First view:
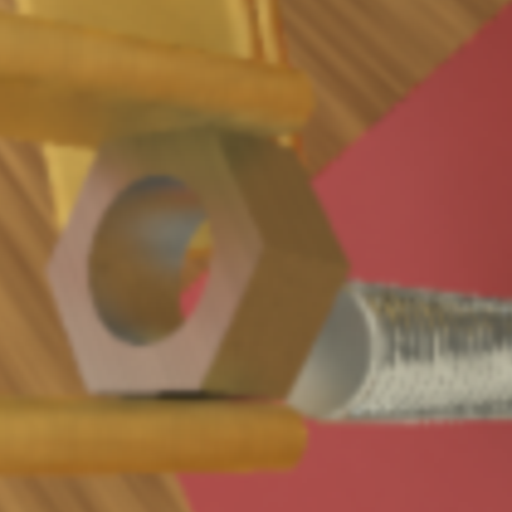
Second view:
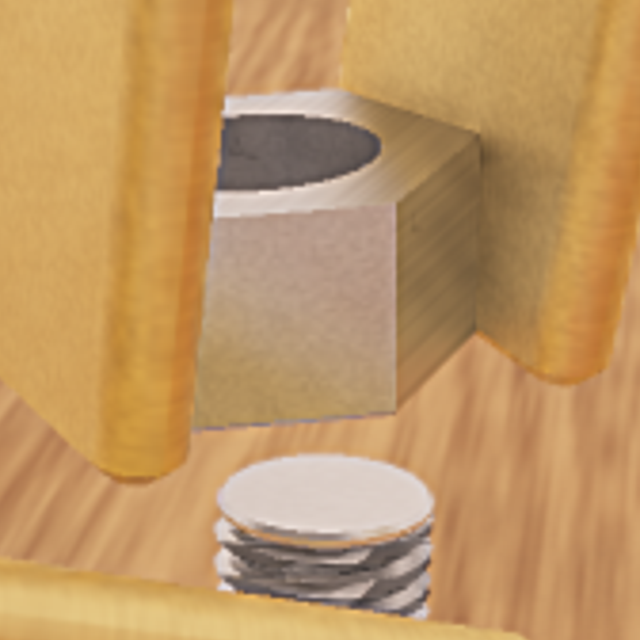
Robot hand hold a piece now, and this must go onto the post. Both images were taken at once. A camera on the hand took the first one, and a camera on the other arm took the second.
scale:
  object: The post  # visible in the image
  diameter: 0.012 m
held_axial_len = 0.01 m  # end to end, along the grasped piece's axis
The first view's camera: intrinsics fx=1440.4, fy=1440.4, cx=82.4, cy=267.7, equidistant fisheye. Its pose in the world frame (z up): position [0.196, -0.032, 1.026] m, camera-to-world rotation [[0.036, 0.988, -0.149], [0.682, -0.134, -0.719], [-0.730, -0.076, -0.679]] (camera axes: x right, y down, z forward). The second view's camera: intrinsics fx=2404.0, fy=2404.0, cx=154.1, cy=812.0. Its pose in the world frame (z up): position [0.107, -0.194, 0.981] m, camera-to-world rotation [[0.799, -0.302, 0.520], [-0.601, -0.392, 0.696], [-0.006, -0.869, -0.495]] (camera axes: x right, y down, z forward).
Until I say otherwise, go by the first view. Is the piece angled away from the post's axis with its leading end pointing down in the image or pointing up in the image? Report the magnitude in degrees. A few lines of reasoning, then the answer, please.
Leading end at (238, 278)
10 mm back along its center line: (148, 260)
If it were straight, that would be at (148, 269)
The difference has a component of 8.8 px up in the image
At about 13.73 px/mm, that's 8.8 / 13.73 = 0.6 mm
Its tail end leans asin(0.6 / 10) = 3° that way, so its leading end points down in the image
Answer: Down, 3 degrees
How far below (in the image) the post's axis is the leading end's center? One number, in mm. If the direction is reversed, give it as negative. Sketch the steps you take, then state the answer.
Leading end at (238, 278), post at (319, 349)
Gap along the axis ≈ 9.0 mm
Pushed straight on, it lands at (309, 286)
Its miss has a component of 62.1 px up in the image
Scale that way ≈ 12.2 px/mm
Offset = 62.1 / 12.2 = 5.1 mm
Answer: -5.1
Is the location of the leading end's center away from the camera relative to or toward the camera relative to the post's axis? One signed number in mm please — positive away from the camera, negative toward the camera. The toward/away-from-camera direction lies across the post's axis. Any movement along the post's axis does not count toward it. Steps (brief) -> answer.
The first view: leading end at (238, 278), post at (319, 349)
The second view: leading end at (258, 353), post at (325, 492)
Let g be the gap along the axis, d the offset away from the first view's camera, and s the offset downward in the first view
s ≈ -5.1 mm
In the first view it looks 6.6 mm out along the axis: 0.61 g + 0.79 d + 0.03 s = 6.6
In the second view it looks 6.8 mm out along the axis: 0.93 g - 0.32 d + 0.19 s = 6.8
Solving: g = 8.9 mm, d = 1.7 mm
Answer: 1.7
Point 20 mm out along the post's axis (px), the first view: (148, 339)
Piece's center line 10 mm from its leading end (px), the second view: (250, 155)
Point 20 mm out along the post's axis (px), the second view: (336, 112)
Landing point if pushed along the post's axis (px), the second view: (255, 519)
